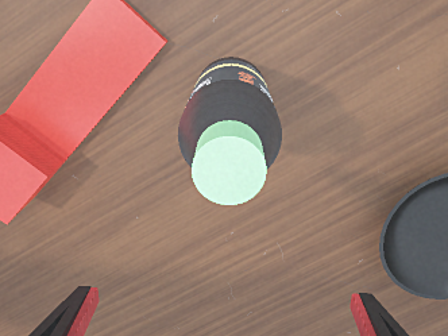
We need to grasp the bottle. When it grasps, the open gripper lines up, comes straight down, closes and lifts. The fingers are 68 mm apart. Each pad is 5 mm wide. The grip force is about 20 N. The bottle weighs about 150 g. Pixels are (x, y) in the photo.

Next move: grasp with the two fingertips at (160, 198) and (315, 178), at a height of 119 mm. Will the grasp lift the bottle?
No
